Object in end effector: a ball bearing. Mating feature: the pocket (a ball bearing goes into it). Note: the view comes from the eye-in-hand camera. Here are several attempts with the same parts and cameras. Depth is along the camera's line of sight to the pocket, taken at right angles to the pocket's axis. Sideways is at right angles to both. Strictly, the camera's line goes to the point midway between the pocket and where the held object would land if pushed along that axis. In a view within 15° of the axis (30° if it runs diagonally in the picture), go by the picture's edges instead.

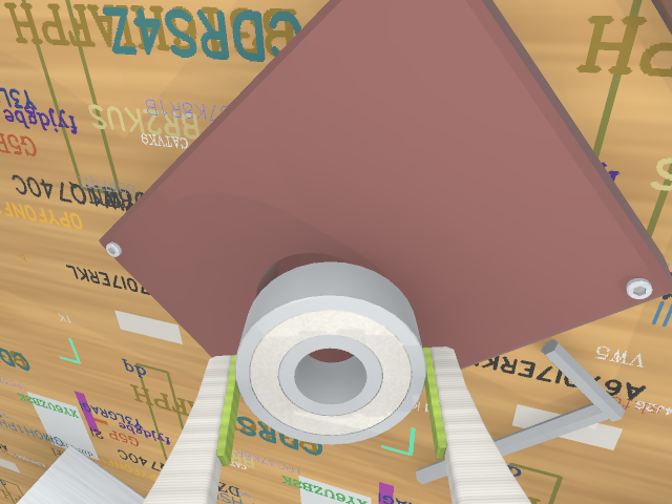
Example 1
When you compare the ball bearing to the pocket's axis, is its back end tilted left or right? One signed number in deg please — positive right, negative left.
15
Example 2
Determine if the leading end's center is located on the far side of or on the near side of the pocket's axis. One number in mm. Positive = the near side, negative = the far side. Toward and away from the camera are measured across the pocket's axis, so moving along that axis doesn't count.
5
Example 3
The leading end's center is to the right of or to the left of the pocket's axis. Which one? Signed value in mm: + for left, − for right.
-3
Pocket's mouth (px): (327, 321)
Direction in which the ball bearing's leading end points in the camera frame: [0.01, -0.46, 0.89]

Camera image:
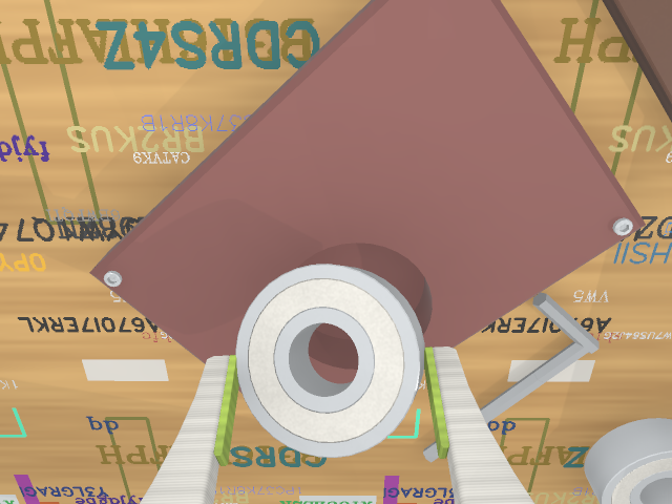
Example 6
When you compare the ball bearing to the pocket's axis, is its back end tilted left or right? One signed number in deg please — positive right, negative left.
-13
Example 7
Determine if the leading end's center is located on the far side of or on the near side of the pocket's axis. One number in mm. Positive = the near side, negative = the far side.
1
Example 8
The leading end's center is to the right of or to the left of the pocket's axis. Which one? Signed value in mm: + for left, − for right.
5
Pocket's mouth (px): (356, 310)
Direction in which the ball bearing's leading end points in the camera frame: [0.25, 0.06, 0.97]

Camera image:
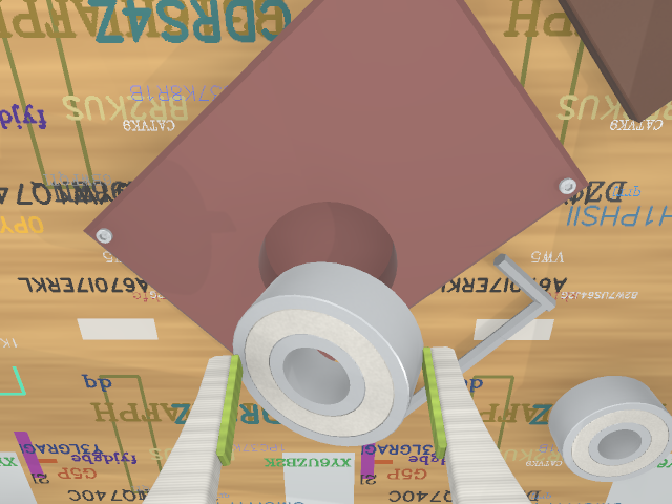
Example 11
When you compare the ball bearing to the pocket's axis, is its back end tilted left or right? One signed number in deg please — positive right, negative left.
-20
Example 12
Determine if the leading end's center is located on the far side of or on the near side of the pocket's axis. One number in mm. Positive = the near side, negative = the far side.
-1
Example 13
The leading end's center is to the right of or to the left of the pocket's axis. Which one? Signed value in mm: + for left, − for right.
-3
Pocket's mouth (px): (328, 266)
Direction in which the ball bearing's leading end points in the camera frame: [0.35, -0.46, 0.82]

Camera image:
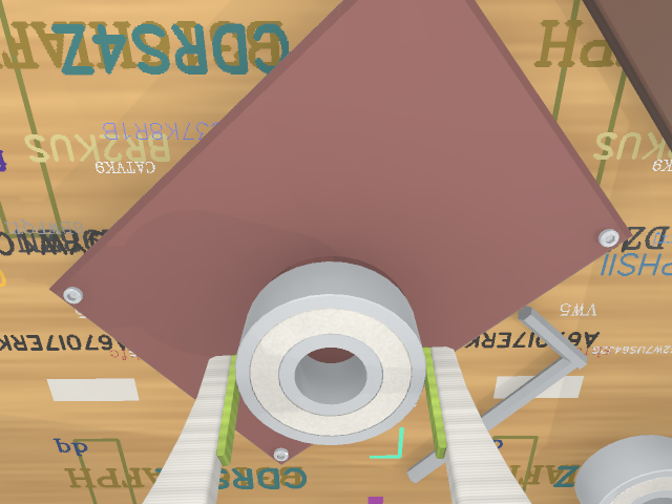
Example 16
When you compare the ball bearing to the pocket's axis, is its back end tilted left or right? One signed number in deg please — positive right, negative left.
0
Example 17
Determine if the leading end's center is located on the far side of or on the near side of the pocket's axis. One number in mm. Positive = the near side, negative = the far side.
4
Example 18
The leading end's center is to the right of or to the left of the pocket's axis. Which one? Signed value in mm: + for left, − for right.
0
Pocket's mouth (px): (332, 326)
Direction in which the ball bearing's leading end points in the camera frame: [-0.01, -0.44, 0.90]

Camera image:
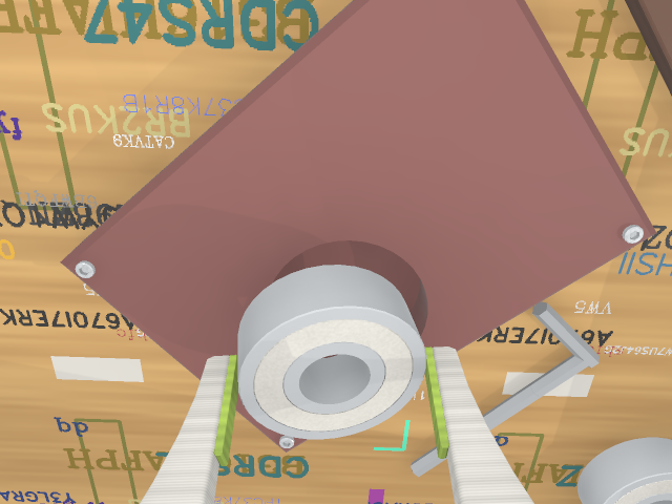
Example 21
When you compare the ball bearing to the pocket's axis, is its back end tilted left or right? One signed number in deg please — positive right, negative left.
10
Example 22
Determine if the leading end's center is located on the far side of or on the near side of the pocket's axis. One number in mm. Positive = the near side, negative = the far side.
0
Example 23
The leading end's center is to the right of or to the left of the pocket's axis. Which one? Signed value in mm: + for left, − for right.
6
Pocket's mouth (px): (347, 313)
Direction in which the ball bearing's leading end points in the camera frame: [-0.16, -0.56, 0.81]

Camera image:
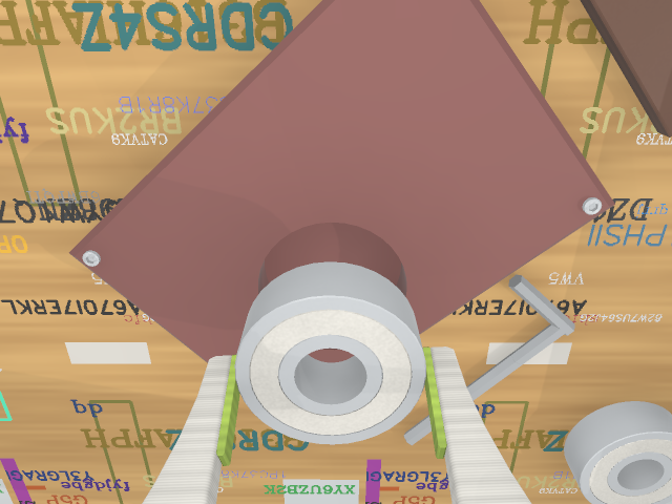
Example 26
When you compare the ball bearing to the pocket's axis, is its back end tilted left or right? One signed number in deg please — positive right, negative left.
0
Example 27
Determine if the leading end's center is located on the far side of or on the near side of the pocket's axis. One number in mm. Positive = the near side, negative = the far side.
0
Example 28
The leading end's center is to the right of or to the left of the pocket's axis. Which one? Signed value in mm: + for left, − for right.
0
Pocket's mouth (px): (332, 290)
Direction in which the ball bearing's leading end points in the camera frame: [0.01, -0.46, 0.89]

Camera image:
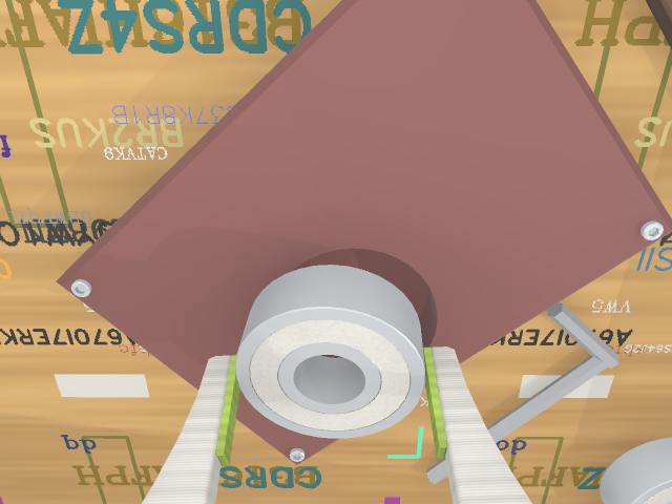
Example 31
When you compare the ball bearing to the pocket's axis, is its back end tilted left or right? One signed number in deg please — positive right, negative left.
-4
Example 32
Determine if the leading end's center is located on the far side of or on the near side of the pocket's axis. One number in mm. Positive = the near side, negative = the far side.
0
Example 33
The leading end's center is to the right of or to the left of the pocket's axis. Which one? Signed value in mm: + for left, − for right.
5
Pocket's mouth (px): (353, 323)
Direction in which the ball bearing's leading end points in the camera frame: [0.07, -0.56, 0.82]

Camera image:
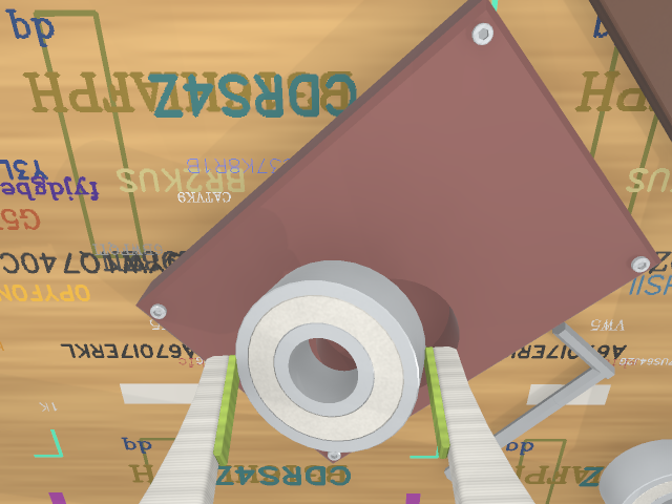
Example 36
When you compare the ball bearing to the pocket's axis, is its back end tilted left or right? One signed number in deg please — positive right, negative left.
-14
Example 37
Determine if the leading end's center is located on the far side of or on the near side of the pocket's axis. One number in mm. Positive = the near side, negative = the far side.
17
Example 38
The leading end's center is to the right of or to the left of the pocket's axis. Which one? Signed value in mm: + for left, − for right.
14
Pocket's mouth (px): (387, 340)
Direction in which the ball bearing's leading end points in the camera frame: [0.26, -0.28, 0.92]
